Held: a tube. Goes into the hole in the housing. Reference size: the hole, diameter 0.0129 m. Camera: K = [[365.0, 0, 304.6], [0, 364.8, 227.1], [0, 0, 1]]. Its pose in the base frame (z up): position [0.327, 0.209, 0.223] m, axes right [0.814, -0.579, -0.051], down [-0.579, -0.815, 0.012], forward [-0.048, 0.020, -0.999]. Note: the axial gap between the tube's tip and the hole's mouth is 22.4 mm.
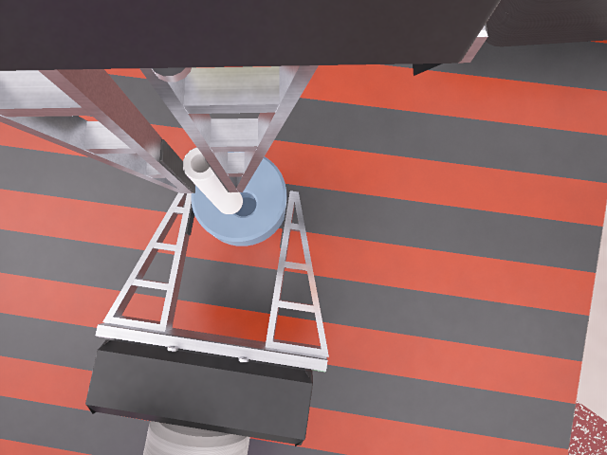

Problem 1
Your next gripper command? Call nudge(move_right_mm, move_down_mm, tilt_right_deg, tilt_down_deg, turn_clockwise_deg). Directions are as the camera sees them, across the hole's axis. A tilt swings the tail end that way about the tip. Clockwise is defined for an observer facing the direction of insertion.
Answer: nudge(2.3, -5.2, 0, 0, 0)

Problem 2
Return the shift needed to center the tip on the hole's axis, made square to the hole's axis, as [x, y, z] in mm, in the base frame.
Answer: [4.8, 2.8, -1.2]

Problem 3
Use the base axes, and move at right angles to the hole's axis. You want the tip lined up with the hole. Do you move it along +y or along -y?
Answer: +y

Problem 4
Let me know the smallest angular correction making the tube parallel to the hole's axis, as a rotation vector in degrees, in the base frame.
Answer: [0, 0, 0]

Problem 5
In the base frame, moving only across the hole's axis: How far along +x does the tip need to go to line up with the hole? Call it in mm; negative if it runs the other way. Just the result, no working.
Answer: 4.8

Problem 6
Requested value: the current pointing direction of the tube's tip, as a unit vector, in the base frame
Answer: [-0.16, -0.15, -0.98]
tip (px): [229, 201]
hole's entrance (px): [243, 203]
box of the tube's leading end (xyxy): [216, 189, 242, 214]
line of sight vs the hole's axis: 18 degrees
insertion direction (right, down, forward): [0.00, 0.20, 0.98]
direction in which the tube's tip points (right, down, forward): [0.00, 0.20, 0.98]
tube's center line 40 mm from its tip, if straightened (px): [205, 169]
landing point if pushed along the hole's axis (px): [238, 213]
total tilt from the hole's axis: 0 degrees
